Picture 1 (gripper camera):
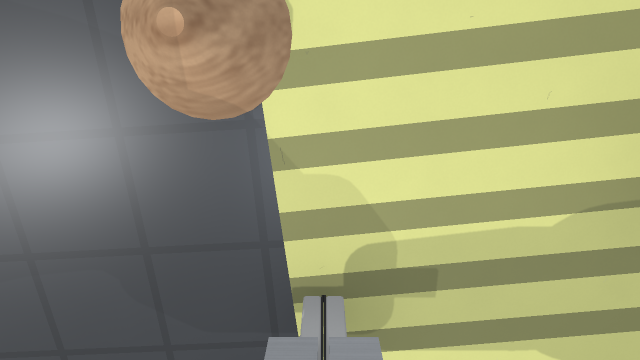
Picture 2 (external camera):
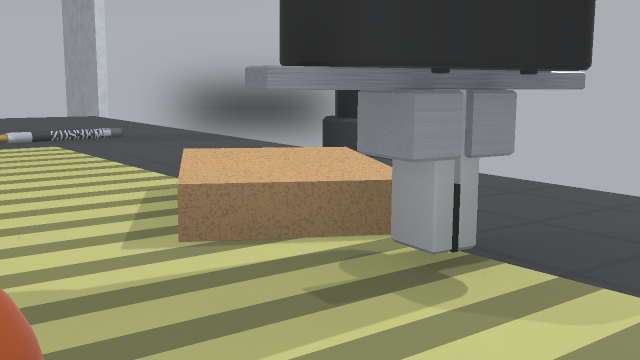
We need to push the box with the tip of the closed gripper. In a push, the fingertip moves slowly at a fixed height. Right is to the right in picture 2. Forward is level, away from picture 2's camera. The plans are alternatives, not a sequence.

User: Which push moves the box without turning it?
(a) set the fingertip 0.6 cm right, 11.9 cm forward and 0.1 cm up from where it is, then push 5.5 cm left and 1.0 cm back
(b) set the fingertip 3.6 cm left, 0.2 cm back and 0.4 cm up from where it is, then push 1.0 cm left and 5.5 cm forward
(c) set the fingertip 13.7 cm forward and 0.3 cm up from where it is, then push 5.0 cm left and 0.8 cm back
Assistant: (b)

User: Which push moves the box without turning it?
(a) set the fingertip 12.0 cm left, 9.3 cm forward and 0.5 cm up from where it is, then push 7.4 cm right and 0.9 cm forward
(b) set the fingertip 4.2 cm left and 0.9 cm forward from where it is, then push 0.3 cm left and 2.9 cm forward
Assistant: (b)

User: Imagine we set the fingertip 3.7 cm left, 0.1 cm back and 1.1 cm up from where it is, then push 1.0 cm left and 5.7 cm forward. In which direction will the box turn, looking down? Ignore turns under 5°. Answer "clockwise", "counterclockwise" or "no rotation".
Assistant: no rotation

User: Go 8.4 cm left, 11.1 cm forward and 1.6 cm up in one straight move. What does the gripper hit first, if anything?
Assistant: The box
